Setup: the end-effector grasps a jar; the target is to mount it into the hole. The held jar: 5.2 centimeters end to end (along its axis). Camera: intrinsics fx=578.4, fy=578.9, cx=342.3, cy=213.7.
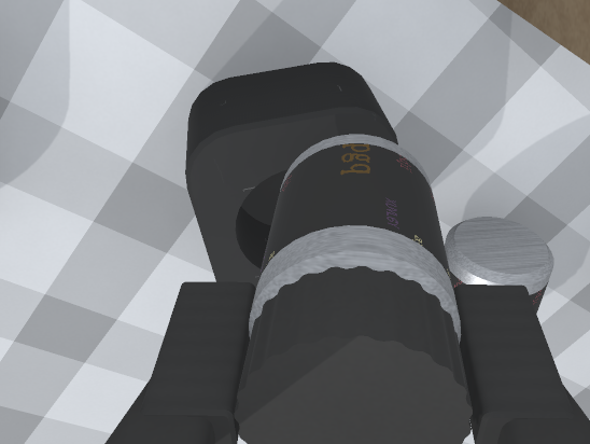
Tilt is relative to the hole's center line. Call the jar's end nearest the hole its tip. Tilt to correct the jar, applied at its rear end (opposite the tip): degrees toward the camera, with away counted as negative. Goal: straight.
-7°
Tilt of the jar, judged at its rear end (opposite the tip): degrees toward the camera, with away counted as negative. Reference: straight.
7°
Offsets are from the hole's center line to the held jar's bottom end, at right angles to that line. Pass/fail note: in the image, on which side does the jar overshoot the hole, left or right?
Right
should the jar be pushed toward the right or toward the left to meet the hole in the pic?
toward the left
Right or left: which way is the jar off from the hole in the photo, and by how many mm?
Right, 11.4 mm
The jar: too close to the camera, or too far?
Too close
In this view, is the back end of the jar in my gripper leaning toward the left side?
Yes
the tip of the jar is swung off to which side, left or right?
right
